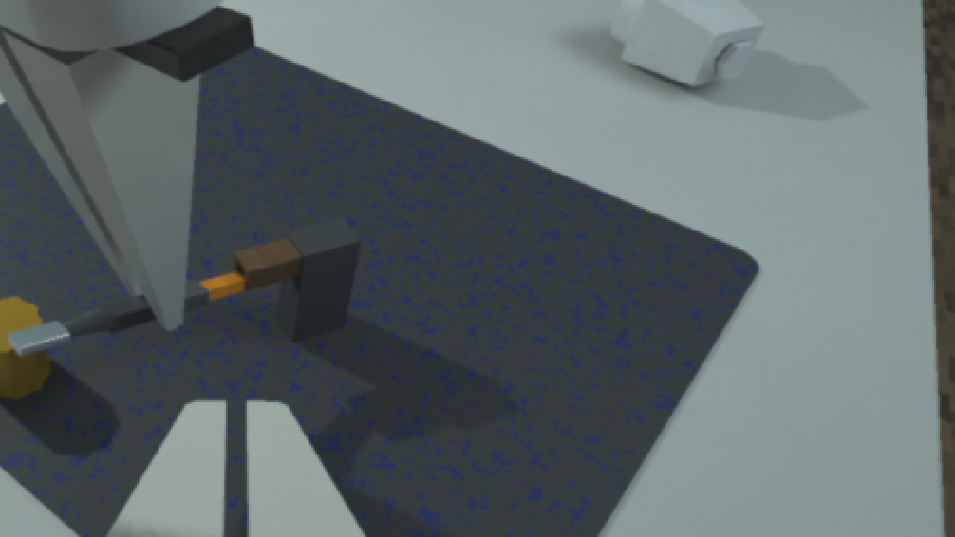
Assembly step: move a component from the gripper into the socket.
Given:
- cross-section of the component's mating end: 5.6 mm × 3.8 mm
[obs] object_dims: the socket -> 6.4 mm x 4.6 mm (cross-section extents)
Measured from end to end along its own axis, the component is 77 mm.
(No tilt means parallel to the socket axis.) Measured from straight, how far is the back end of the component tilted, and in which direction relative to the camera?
16°, toward the camera
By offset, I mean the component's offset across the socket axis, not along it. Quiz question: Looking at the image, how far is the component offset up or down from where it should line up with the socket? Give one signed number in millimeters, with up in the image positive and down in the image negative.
-2.9 mm
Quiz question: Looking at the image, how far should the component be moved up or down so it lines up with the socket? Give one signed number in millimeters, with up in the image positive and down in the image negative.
+2.9 mm
